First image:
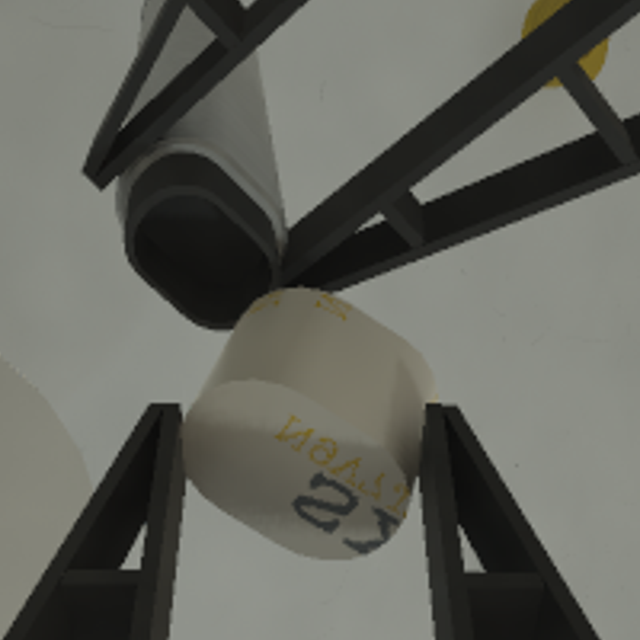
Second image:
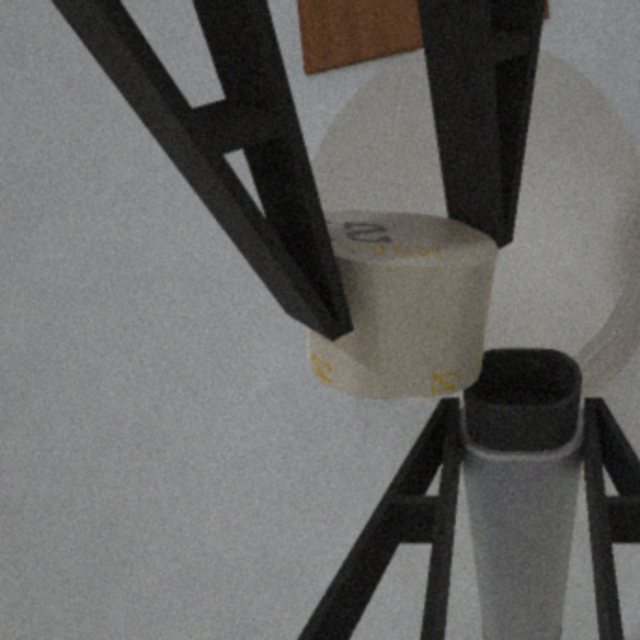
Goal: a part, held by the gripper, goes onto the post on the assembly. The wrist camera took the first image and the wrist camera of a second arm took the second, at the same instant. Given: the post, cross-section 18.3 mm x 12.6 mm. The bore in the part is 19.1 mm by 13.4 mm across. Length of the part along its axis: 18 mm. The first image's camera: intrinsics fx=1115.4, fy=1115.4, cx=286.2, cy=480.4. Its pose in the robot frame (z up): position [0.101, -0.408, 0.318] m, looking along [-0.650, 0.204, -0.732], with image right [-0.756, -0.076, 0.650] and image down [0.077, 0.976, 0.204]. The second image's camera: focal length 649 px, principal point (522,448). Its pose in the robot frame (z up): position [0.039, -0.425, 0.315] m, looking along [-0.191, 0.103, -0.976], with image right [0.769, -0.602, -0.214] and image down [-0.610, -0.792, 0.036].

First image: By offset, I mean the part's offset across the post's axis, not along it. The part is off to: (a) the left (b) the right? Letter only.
b
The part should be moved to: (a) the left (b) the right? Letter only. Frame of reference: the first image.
a
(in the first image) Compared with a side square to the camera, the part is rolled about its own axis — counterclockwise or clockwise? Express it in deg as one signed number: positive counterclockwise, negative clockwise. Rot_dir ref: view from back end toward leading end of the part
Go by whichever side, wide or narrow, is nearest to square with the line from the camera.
-12
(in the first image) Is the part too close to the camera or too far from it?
Too far
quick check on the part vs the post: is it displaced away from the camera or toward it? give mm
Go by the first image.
away from the camera, 13.0 mm
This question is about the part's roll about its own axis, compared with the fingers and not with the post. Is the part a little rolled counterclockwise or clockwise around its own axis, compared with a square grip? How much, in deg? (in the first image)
Clockwise, 30°
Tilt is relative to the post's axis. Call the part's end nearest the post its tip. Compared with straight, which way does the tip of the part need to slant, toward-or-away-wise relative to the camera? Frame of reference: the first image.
Away from the camera
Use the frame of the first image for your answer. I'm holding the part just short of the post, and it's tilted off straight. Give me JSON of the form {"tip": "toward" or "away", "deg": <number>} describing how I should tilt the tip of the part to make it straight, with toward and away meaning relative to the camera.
{"tip": "away", "deg": 2}
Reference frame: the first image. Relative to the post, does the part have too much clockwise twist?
No.
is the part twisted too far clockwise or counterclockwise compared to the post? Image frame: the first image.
counterclockwise
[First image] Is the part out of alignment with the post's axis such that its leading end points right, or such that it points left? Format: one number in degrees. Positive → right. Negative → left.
19
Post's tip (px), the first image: (203,261)
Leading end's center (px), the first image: (332,375)
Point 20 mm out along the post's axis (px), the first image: (205,350)
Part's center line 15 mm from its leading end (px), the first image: (299,455)
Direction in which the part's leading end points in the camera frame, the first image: [0.25, -0.61, 0.75]
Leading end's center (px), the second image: (396,362)
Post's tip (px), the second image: (522,377)
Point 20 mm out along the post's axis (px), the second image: (522,268)
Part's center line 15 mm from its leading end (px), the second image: (402,262)
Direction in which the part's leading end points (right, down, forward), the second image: [-0.17, 0.79, 0.59]
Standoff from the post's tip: 5.4 mm
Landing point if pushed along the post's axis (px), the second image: (401,388)
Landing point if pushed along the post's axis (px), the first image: (327,351)
